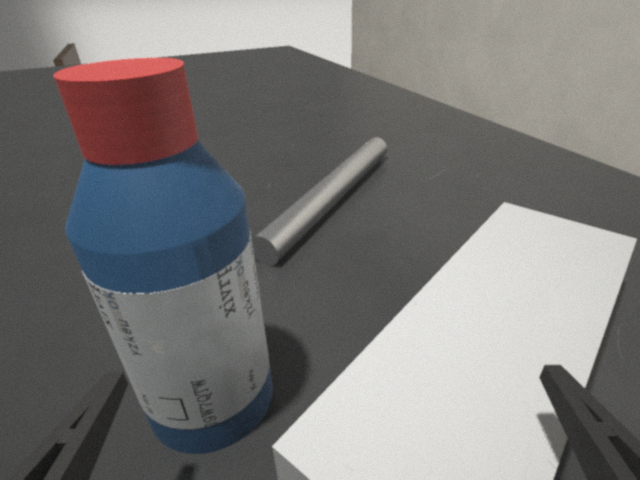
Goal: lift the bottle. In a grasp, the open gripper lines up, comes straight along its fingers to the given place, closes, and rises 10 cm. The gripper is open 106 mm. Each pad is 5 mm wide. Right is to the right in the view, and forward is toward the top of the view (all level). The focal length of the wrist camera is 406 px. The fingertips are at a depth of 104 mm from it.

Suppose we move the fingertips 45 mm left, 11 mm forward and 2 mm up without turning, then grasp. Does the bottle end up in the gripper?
No.

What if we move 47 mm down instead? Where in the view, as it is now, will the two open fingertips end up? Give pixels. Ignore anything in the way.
[168, 473] and [501, 469]

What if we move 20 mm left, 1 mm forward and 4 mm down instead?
[56, 386] and [456, 380]

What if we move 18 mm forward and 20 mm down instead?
[165, 372] and [499, 367]
